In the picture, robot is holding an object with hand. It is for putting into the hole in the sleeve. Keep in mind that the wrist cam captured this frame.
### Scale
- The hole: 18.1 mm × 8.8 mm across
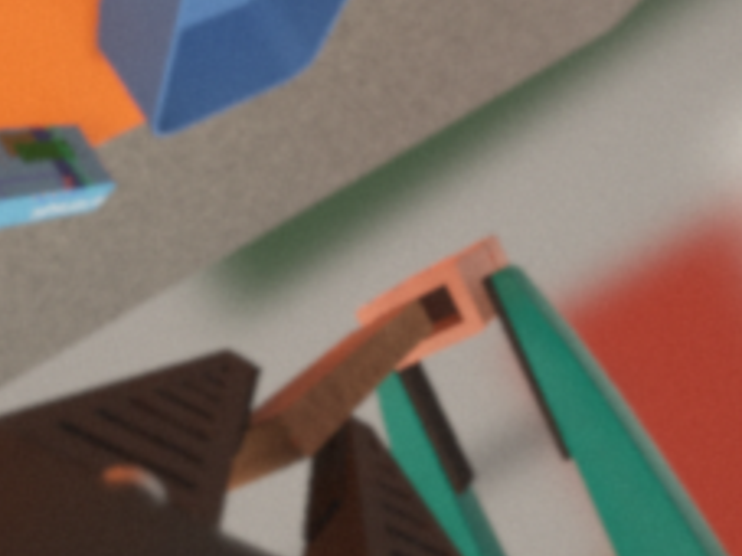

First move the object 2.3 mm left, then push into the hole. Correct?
Not yet. That move goes the wrong way. Move the object 2.3 mm right. Then guide it straight in.
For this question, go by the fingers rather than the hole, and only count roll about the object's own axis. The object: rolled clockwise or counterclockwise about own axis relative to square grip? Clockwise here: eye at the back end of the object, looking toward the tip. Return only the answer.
Clockwise
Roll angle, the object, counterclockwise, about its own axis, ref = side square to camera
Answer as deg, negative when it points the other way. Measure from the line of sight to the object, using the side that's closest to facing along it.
-13.2
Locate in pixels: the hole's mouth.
(418, 320)
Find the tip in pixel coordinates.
(391, 330)
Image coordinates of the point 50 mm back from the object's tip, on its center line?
(274, 435)
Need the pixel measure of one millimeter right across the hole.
4.6
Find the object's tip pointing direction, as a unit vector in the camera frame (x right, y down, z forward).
[0.39, -0.43, 0.82]
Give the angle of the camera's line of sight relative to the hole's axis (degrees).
23.8°
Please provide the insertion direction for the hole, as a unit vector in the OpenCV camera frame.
[0.40, -0.40, 0.82]
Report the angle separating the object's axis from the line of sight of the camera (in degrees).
26.4°
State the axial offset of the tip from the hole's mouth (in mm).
9.4 mm
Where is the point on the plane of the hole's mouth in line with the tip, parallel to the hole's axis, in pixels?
(407, 318)
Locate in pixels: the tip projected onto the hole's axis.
(402, 332)
